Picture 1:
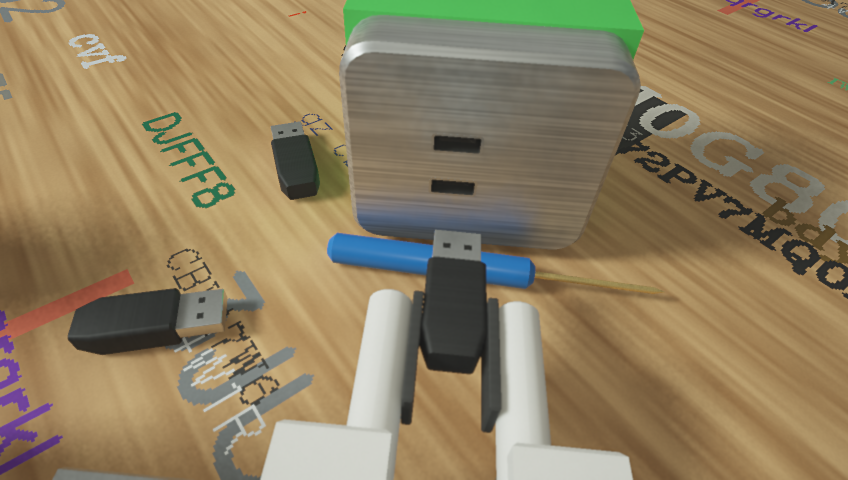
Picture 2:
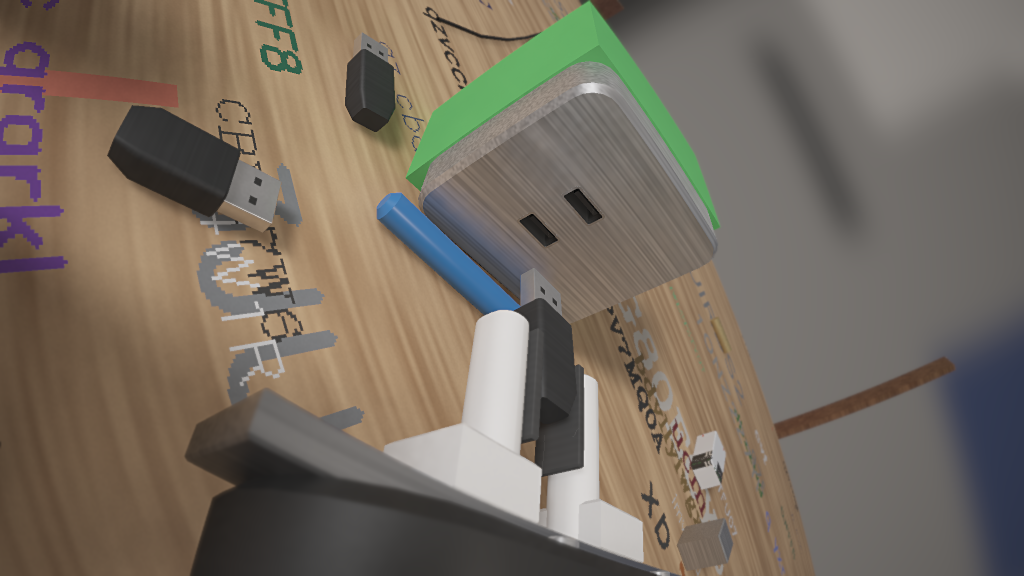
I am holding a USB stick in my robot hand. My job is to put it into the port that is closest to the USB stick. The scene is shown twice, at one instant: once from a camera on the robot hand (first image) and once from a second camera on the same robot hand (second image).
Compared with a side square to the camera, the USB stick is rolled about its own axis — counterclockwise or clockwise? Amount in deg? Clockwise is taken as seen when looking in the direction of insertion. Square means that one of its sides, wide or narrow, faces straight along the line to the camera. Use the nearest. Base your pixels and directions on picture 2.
34° counterclockwise
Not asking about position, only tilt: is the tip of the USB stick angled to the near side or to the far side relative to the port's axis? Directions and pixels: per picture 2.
Far side
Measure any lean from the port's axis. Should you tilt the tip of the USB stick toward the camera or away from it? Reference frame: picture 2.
toward
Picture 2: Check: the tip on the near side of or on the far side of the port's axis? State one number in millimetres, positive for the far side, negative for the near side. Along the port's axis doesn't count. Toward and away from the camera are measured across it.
1.4
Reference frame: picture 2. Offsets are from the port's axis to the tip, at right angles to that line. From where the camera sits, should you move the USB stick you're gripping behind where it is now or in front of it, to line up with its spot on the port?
In front
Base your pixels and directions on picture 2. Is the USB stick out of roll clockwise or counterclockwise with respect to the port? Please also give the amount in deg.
1° clockwise
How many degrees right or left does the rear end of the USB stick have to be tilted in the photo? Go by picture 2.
3° left.
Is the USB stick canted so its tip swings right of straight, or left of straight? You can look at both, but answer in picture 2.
Left
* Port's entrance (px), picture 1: [452, 187]
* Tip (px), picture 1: [457, 237]
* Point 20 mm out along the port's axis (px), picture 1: [449, 238]
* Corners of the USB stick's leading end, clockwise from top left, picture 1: [434, 228], [481, 233], [478, 246], [433, 241]
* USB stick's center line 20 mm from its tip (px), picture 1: [454, 296]
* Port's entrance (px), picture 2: [538, 230]
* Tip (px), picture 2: [540, 284]
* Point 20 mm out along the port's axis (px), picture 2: [535, 281]
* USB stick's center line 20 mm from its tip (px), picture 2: [543, 344]
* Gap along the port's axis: 19.5 mm
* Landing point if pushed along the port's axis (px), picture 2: [543, 234]
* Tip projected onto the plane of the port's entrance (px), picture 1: [459, 187]
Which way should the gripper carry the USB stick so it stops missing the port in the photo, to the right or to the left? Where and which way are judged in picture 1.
It should carry it to the left.
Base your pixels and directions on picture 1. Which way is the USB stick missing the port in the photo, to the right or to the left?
It's missing it to the right.
